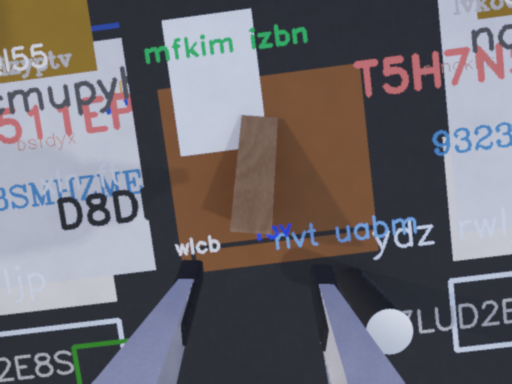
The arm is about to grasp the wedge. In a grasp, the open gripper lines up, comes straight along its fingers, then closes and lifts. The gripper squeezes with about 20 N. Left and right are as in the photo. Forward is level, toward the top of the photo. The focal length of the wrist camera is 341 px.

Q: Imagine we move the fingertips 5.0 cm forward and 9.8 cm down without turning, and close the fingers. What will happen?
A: The fingers miss it, and close on air.
